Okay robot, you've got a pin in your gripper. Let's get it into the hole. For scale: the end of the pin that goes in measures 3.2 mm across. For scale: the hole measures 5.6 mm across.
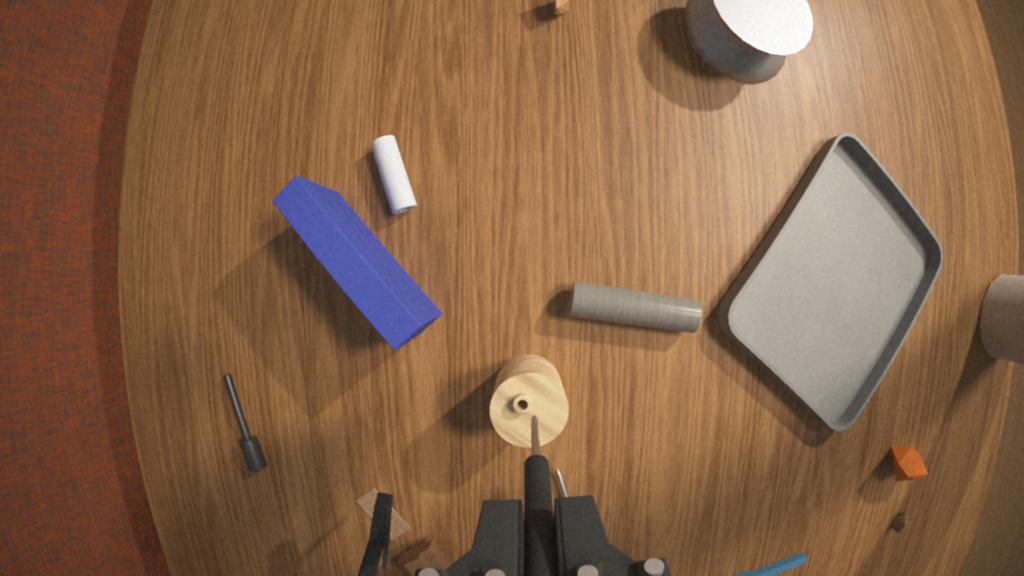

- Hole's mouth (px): [522, 405]
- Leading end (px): [534, 414]
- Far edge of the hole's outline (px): [522, 410]
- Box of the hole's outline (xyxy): [516, 399, 528, 410]
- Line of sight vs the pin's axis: 27.0°
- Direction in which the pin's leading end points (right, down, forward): [0.02, -0.20, 0.98]
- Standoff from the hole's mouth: 42 mm
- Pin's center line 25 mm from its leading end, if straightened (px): [535, 436]
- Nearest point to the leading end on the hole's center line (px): [522, 433]
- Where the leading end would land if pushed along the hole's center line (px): [532, 389]
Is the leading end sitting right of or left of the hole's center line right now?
Right
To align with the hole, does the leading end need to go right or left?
Left
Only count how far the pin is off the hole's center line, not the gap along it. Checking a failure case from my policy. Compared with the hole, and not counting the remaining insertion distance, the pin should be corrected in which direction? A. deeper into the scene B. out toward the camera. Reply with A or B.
A
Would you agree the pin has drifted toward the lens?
Yes
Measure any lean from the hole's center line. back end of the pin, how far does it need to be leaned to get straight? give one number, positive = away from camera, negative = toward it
-9.1°
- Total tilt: 9.1°
